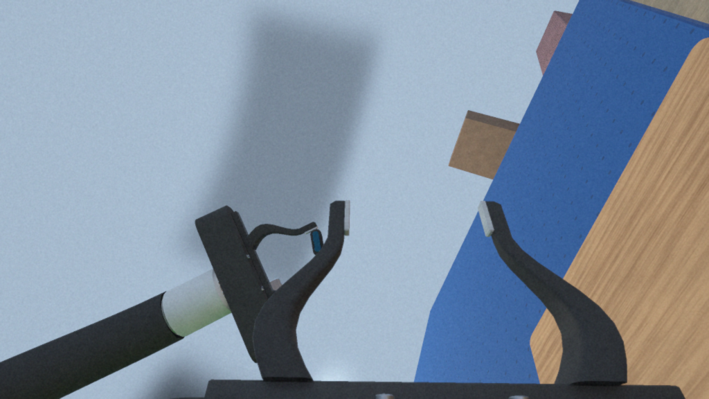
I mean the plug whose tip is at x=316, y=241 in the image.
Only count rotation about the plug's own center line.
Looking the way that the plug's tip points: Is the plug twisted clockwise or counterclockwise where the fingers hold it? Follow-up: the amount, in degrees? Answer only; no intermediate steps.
Counterclockwise, 17 degrees
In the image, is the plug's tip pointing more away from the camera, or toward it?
Toward
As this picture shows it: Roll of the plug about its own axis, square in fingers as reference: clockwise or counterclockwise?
Clockwise
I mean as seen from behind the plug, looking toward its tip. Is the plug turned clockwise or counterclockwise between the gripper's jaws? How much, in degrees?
Counterclockwise, 17 degrees
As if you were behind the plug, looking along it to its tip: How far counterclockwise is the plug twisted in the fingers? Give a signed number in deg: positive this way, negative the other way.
17
